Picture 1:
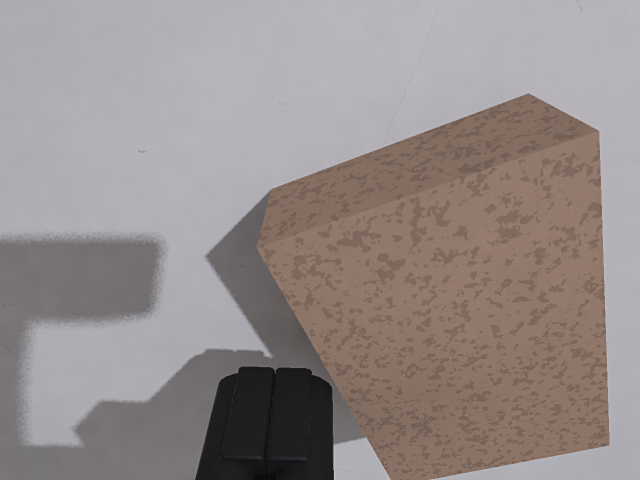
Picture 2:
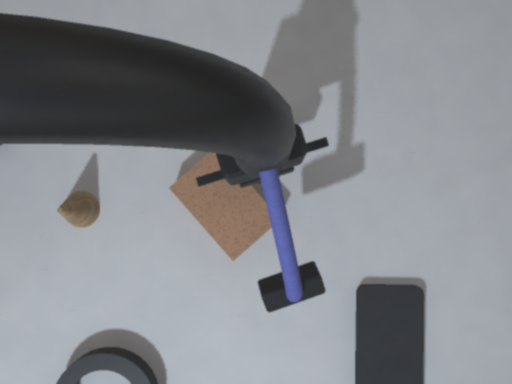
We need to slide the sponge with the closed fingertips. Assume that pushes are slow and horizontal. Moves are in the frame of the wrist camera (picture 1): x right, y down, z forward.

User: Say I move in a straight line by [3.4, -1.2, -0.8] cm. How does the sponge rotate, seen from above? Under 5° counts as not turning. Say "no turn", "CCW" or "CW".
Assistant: no turn

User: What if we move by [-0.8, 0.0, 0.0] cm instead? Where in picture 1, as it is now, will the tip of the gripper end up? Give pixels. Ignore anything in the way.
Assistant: [250, 393]

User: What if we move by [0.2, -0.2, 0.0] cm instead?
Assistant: [284, 386]

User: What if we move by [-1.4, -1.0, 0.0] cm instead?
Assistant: [229, 358]

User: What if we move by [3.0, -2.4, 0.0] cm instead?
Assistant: [377, 312]
